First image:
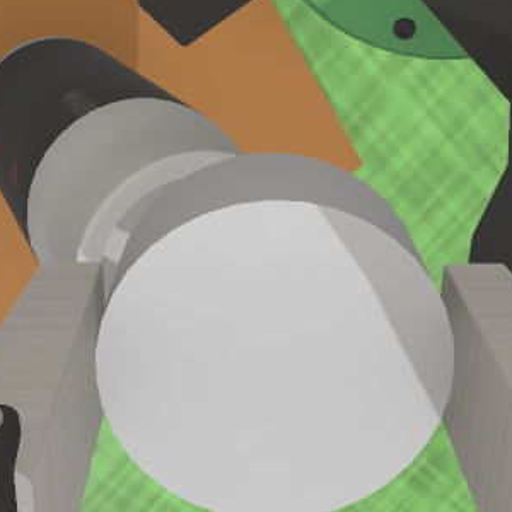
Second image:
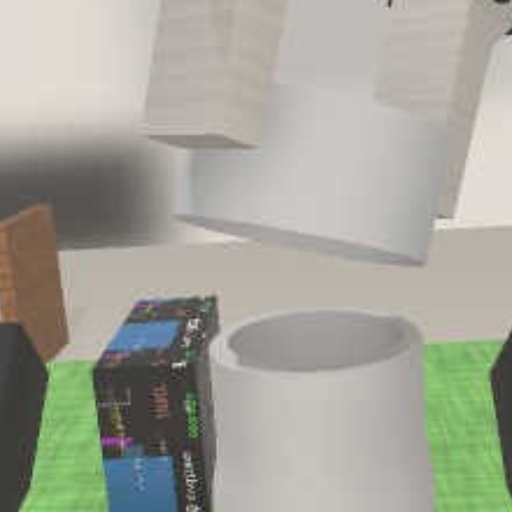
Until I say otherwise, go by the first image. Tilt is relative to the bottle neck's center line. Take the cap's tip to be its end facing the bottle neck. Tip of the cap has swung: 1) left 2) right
2
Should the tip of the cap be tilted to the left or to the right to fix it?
The tip should be tilted to the left.
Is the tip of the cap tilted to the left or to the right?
The tip is tilted to the right.
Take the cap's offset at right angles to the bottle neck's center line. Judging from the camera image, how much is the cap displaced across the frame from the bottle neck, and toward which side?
4 mm toward the right
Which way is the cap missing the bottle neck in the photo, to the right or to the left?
It's missing it to the right.
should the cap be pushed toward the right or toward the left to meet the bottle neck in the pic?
toward the left
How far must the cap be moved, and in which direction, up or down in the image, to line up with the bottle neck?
2 mm down
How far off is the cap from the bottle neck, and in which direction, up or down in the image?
2 mm up
